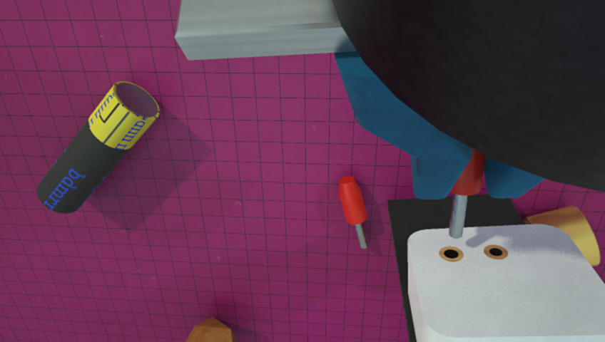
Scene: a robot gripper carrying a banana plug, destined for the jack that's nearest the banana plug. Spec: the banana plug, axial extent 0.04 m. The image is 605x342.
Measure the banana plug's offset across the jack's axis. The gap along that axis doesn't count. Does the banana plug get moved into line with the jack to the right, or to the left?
left
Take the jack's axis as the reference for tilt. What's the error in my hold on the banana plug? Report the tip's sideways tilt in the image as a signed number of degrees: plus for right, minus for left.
-3°
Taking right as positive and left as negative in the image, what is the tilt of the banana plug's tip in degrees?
-3°
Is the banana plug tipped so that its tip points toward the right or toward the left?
Its tip points toward the left.
